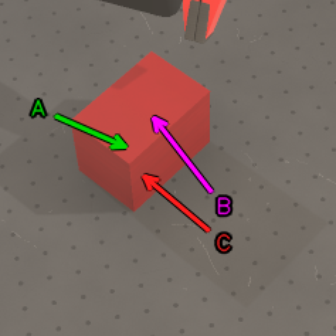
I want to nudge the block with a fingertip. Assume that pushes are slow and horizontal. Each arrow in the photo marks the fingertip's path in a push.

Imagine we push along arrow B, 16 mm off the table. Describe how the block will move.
It slides, and turns counterclockwise by about 55° (seen from above).
